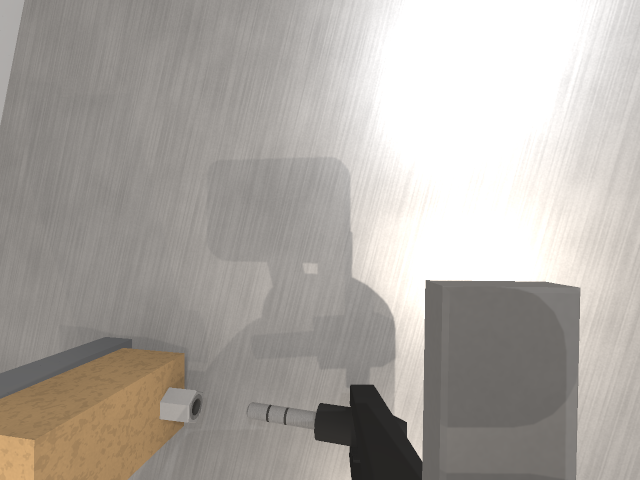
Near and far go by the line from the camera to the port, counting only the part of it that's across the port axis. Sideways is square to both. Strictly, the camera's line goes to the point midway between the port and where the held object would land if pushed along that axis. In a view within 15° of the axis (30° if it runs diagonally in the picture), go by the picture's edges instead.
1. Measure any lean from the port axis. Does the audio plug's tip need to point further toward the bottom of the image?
Yes
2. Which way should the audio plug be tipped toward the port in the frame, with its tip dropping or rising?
dropping
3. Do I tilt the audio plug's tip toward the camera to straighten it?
Yes.
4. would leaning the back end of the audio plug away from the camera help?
yes
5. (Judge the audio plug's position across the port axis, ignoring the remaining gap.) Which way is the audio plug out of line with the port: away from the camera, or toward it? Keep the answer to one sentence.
It is out of line away from the camera.
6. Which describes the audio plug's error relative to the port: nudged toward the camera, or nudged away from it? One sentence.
It's nudged away from the camera.
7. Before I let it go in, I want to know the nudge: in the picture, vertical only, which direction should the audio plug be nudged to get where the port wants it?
Down
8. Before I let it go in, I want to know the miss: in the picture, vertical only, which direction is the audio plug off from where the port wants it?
Up
